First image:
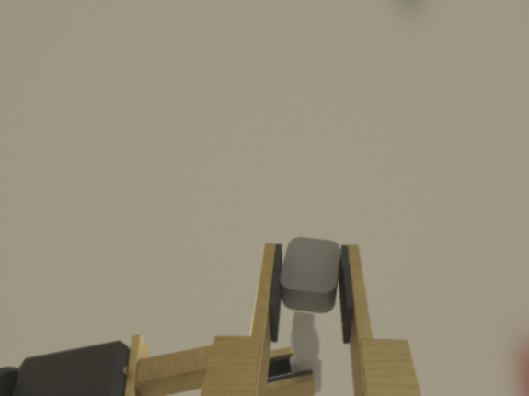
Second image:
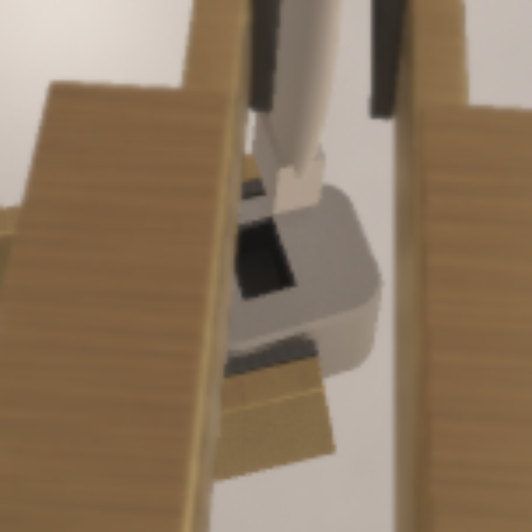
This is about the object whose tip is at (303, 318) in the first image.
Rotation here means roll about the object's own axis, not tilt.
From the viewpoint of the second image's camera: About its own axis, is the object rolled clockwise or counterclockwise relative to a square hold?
Counterclockwise
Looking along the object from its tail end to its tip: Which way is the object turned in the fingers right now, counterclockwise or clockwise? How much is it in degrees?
21° counterclockwise
